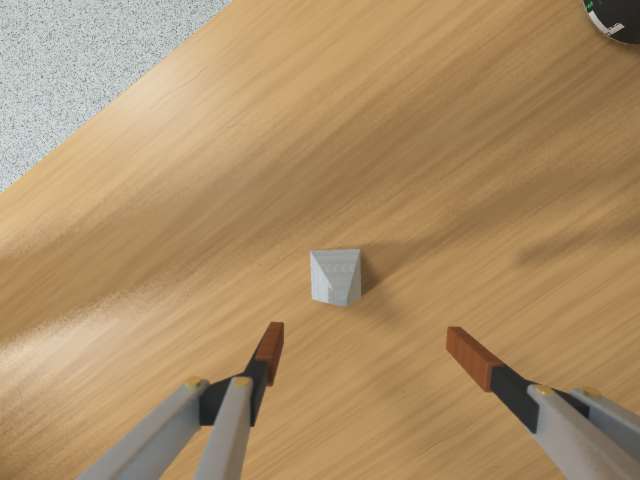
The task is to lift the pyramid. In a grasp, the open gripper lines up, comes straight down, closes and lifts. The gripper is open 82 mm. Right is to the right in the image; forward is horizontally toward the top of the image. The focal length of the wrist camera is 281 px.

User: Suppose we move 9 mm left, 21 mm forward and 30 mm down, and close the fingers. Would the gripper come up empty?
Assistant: No

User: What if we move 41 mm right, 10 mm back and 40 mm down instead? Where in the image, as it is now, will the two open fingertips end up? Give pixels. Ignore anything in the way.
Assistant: [354, 321] and [480, 325]

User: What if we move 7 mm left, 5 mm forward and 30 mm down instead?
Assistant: [279, 303] and [413, 306]

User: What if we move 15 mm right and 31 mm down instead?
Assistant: [315, 311] and [448, 315]

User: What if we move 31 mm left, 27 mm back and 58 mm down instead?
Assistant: [251, 333] and [365, 336]

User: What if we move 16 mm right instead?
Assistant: [316, 333] and [478, 337]

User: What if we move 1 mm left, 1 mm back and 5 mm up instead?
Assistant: [279, 340] and [447, 345]
